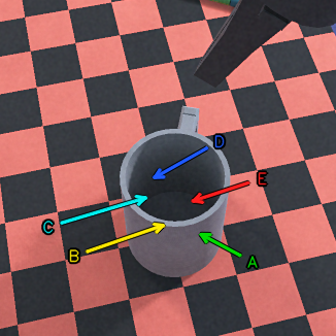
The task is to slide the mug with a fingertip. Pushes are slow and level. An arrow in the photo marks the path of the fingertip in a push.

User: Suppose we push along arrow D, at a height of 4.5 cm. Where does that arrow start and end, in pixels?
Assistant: From (206, 148) to (154, 177)

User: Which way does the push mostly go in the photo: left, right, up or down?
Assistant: left

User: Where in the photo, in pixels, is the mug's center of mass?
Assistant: (176, 201)

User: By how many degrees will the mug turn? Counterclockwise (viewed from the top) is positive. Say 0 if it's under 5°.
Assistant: 21
